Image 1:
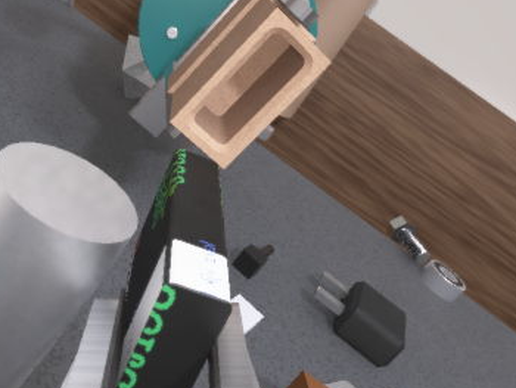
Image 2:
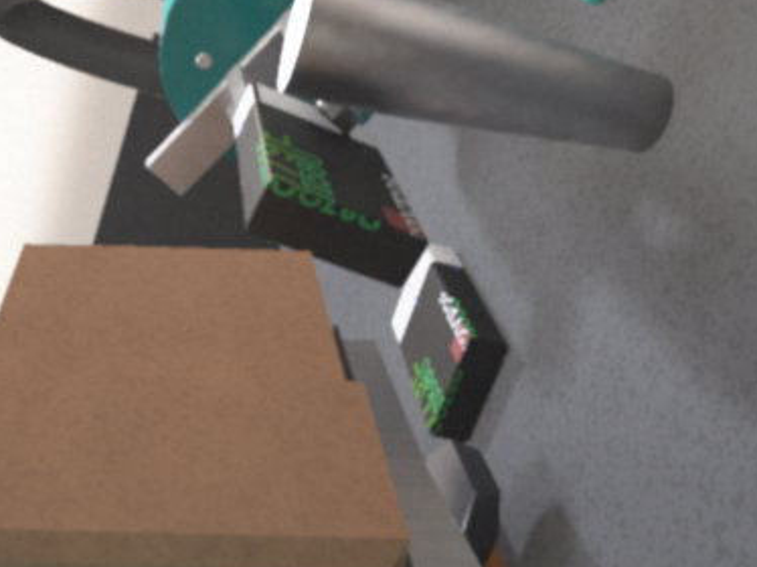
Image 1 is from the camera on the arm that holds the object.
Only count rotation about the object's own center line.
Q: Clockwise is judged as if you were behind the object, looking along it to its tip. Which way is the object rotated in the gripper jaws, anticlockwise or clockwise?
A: clockwise
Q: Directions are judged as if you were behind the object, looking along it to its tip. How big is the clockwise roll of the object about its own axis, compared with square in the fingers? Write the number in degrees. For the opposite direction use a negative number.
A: 20
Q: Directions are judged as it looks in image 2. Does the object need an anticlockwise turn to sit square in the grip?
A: no
